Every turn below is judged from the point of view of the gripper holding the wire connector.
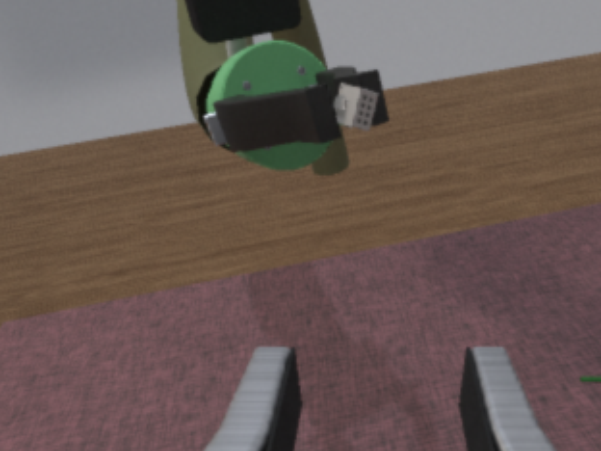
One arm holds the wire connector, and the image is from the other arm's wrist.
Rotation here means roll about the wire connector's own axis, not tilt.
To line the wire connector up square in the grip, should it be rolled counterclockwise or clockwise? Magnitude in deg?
29° clockwise
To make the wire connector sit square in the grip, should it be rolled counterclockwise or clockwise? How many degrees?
29° clockwise
